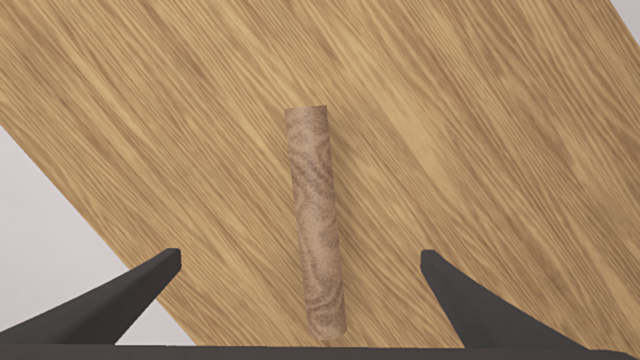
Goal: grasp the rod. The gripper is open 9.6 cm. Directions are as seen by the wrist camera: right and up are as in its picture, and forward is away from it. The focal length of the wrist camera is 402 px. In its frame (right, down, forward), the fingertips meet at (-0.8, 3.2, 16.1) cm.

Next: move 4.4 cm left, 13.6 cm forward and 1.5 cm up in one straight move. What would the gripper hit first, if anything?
The rod

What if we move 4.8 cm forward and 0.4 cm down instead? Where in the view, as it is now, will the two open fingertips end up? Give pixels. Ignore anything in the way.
(212, 247) and (397, 249)

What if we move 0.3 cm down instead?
(181, 266) and (420, 268)

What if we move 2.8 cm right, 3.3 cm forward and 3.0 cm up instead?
(262, 183) and (460, 184)

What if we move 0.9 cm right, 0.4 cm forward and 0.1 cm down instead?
(205, 260) and (439, 261)

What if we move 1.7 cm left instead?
(139, 258) and (377, 260)

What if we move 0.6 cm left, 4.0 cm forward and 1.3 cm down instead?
(197, 269) and (388, 271)

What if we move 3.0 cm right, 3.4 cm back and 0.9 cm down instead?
(237, 306) and (540, 308)
